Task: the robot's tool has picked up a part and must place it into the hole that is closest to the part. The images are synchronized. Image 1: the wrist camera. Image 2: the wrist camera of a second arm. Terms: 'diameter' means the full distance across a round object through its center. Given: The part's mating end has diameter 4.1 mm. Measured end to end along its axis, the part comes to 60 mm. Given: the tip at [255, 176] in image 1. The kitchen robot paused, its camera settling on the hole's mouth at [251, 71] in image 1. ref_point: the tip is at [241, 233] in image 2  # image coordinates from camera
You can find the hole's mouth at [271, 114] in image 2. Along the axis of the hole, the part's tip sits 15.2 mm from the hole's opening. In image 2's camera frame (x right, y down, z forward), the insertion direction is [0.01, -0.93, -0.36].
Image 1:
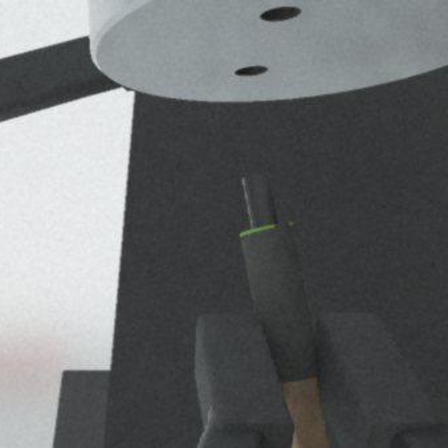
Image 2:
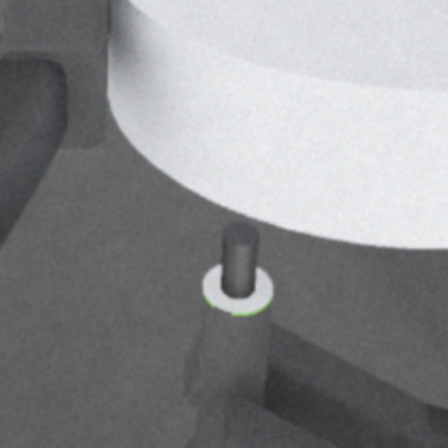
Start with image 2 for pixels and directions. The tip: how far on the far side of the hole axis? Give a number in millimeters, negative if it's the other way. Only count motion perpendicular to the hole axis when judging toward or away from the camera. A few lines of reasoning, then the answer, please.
Image 2: tip at [241, 233], hole at [271, 114]
Image 1: tip at [255, 176], hole at [251, 71]
Let g be the gap along the axis, d the offset away from image 2's camera, and s the offset to the right in image 2
s ≈ -2.6 mm
In image 2 it looks 13.3 mm out along the axis: 0.88 g - 0.48 d - 0.01 s = 13.3
In image 1 it looks -0.2 mm across the axis (right is positive): 0.99 d + 0.13 s = -0.2
Solving: g = 15.2 mm, d = 0.1 mm
Final answer: +0.1
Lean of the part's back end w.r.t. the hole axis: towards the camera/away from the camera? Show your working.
Tip at [241, 233]
20 mm back along its center line: [233, 360]
If it were straight, that would be at [234, 378]
The difference has a component of 16.0 px away from the camera
At about 5.73 px/mm, that's 16.0 / 5.73 = 2.8 mm
Its back end leans asin(2.8 / 20) = 8° that way, so its tip points towards the camera
Final answer: Away
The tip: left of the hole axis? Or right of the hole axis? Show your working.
Tip at [241, 233], hole at [271, 114]
Gap along the axis ≈ 15.2 mm
Pushed straight in, it lands at [247, 112]
Its miss has a component of 24.1 px left
Scale that way ≈ 9.44 px/mm
Offset = 24.1 / 9.44 = 2.6 mm
Final answer: Left
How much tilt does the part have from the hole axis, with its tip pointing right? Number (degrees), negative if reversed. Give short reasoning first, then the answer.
Tip at [241, 233]
20 mm back along its center line: [233, 360]
If it were straight, that would be at [234, 378]
The difference has a component of 2.0 px left
At about 8.52 px/mm, that's 2.0 / 8.52 = 0.2 mm
Its back end leans asin(0.2 / 20) = 1° that way, so its tip points right
Final answer: +1
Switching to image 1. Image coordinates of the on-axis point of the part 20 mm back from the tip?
[280, 304]
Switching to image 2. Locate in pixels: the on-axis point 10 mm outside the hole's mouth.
[266, 194]
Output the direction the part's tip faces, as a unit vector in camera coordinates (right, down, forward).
[0.00, -0.87, -0.49]
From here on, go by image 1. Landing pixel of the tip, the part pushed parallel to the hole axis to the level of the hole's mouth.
[250, 76]
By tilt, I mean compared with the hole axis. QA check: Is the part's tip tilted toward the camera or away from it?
The tip is tilted 2° toward the camera.
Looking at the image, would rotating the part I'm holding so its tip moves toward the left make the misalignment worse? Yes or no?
Yes
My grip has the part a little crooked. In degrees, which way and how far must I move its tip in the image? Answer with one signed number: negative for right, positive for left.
-8°
